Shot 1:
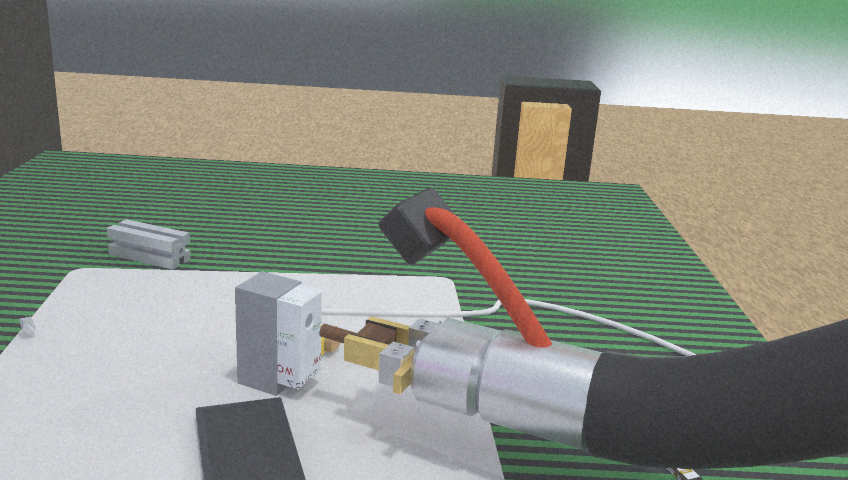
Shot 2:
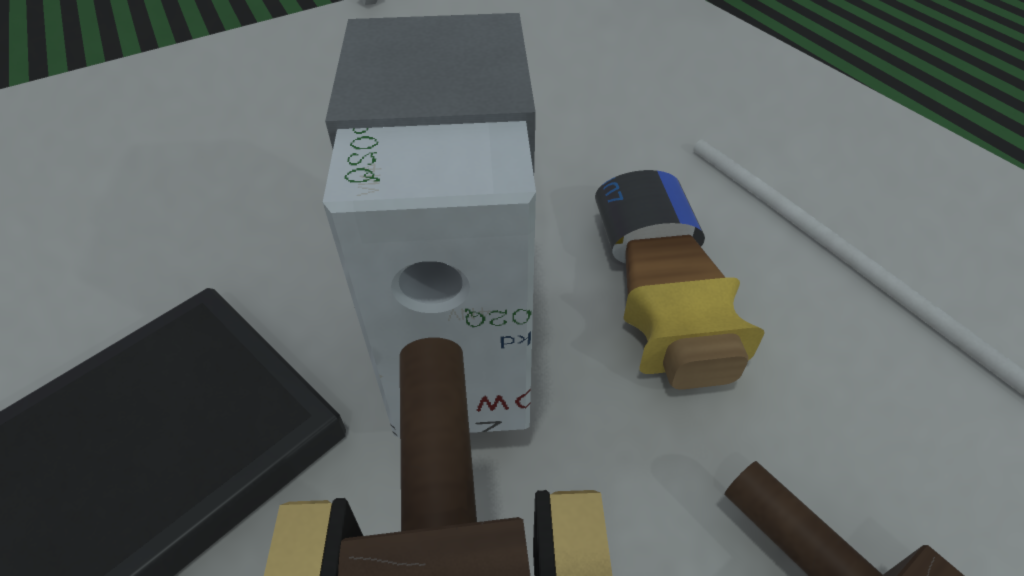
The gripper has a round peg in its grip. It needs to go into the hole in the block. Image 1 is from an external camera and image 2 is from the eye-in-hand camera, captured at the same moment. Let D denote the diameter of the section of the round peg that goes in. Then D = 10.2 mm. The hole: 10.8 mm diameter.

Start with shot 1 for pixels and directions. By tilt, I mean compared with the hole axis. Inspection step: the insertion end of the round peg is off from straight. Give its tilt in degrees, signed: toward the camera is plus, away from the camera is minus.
4°
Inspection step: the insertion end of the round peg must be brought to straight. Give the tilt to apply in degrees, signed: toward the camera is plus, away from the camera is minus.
-4°
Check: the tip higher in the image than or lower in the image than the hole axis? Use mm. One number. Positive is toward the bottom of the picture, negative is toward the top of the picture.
3.4
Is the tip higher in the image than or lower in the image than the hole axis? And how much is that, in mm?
Lower, 3.4 mm
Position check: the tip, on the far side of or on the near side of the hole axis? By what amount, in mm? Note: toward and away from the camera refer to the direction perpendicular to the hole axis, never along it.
Far side, 2.0 mm
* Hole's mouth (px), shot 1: (309, 321)
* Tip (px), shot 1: (322, 329)
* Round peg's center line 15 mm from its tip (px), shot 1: (340, 335)
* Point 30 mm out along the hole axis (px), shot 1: (345, 331)
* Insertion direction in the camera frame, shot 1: [-0.91, -0.20, 0.37]
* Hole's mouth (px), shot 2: (430, 288)
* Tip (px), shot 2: (431, 355)
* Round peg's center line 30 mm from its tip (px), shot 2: (440, 545)
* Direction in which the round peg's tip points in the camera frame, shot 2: [-0.12, -0.78, 0.62]
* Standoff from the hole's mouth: 11.0 mm
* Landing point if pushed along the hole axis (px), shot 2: (432, 303)
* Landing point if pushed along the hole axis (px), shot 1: (309, 326)
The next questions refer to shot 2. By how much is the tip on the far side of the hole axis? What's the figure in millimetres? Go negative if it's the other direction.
3.9
